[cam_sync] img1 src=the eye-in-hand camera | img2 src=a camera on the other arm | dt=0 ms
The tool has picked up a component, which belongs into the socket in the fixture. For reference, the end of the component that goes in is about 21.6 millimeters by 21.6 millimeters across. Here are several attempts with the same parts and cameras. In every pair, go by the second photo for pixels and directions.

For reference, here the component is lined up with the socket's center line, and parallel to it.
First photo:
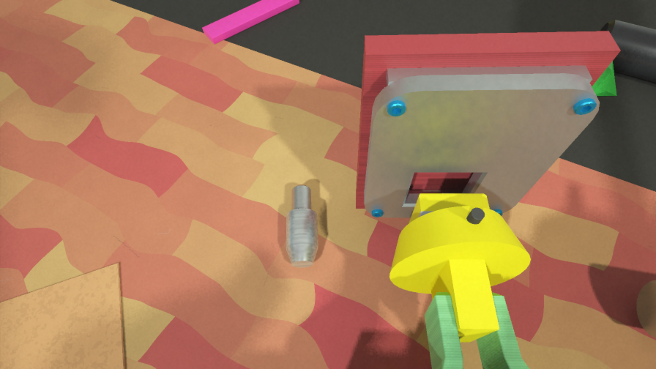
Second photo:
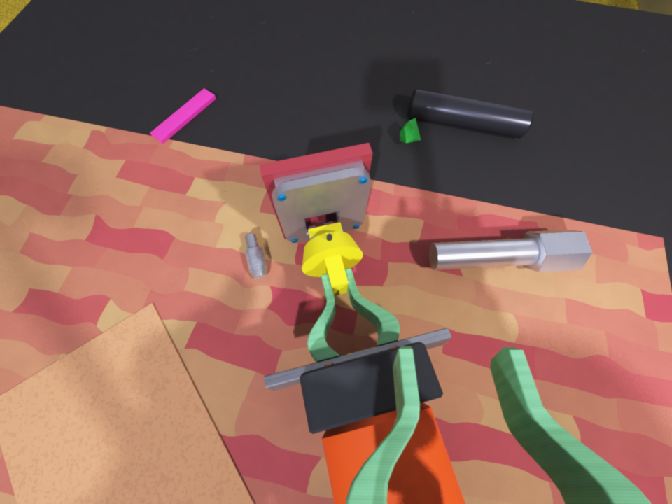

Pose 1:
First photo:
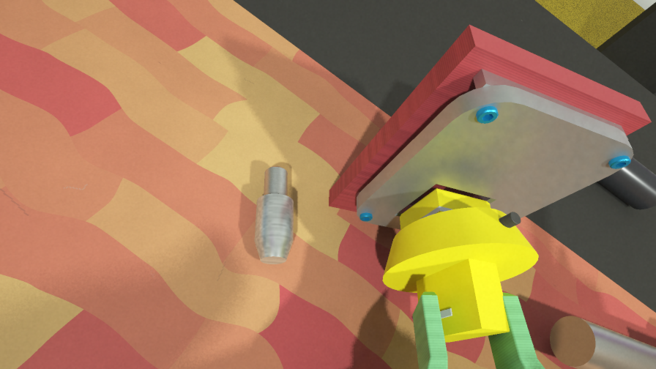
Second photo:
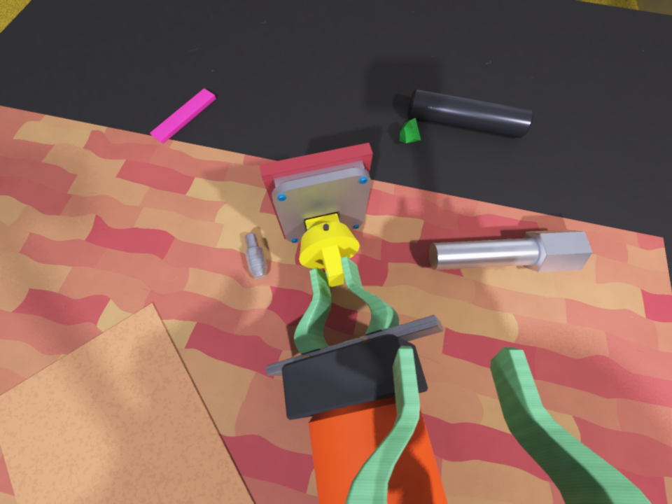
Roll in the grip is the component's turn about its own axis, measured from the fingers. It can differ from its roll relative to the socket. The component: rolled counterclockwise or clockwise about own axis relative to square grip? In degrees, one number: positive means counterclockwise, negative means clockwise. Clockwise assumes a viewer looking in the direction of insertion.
-25

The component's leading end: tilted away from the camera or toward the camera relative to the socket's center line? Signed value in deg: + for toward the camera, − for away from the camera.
0

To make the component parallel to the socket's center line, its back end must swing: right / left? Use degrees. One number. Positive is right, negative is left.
0

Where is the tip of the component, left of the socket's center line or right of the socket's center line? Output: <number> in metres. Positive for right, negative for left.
-0.0004

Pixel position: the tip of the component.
(321, 223)

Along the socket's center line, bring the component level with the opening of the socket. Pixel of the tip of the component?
(321, 223)

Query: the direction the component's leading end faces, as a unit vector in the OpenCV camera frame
[-0.24, -0.90, 0.35]

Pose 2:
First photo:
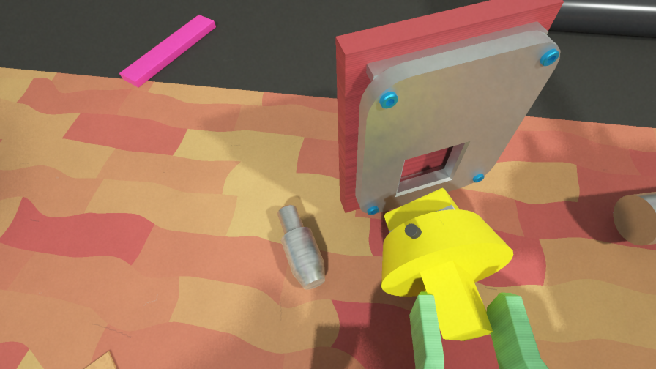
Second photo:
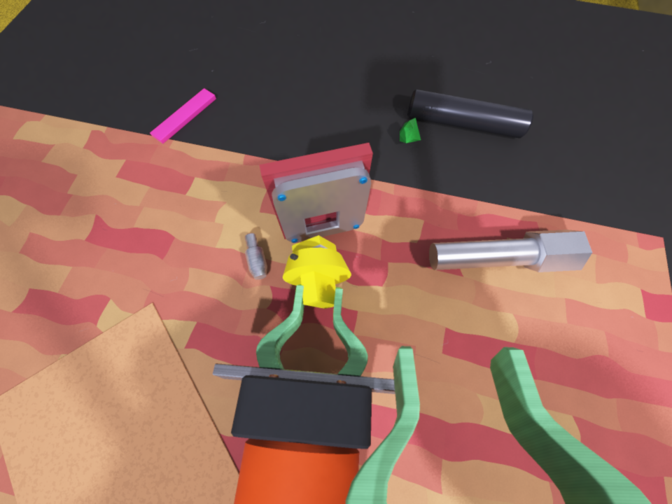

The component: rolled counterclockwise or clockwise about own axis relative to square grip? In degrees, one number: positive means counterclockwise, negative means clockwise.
30

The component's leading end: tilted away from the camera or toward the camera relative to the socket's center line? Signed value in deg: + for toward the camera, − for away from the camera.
0

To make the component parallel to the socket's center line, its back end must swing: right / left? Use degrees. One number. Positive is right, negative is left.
6

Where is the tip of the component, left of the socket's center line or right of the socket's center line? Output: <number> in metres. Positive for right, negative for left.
-0.0090

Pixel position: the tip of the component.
(314, 244)

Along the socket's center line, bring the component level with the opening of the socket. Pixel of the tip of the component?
(309, 227)

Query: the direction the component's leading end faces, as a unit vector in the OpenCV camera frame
[-0.14, -0.92, 0.36]

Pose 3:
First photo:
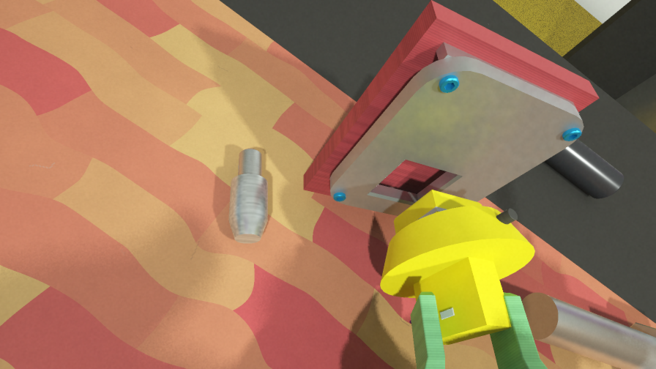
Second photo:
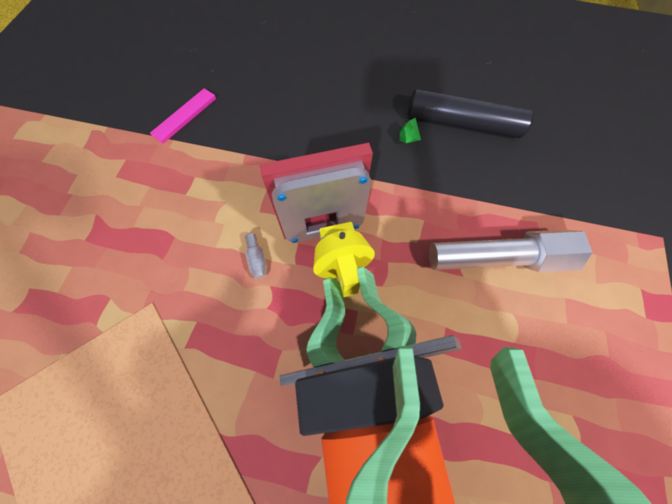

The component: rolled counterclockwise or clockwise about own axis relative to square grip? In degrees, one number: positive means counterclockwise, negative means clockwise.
-28

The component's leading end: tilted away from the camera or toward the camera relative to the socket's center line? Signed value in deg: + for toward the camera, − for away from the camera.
-2

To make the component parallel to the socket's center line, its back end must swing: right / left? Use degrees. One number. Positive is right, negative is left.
0

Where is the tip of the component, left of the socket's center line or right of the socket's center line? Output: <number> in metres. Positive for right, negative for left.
0.0071

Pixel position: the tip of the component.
(335, 232)

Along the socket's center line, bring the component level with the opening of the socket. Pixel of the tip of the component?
(332, 220)

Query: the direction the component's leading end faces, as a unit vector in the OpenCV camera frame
[-0.25, -0.89, 0.38]

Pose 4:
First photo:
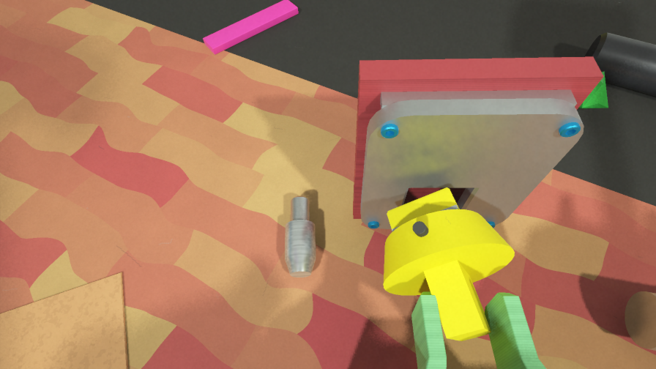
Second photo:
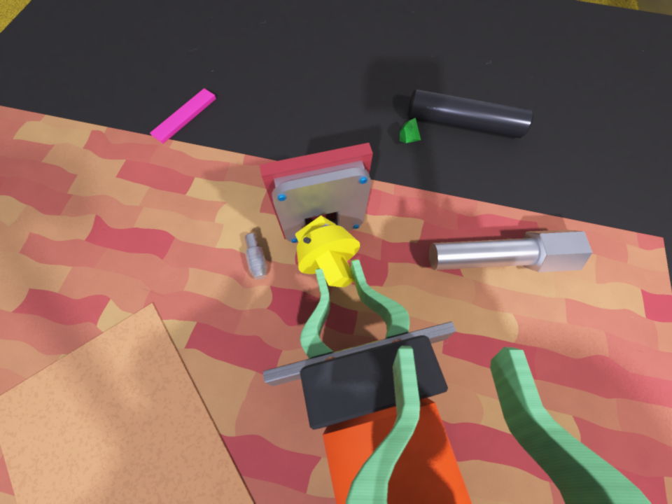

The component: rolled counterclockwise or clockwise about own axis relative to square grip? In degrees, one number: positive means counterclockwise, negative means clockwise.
26

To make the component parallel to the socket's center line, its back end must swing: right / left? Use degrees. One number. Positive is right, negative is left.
-12

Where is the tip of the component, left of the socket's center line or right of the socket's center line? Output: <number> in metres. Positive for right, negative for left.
-0.0054

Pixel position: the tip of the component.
(315, 228)

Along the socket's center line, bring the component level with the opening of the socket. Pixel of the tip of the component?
(313, 221)

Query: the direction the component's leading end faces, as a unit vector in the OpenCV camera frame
[-0.45, -0.84, 0.32]
